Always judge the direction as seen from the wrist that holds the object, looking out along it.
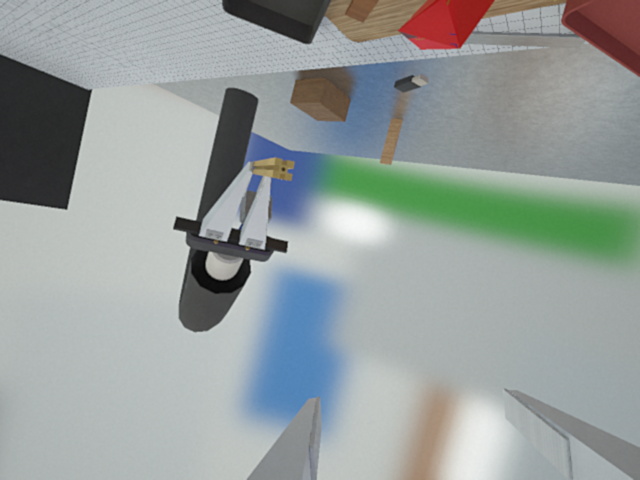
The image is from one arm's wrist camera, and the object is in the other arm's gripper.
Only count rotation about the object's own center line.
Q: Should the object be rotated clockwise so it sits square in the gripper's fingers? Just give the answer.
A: No
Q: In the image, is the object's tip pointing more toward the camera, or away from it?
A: Toward
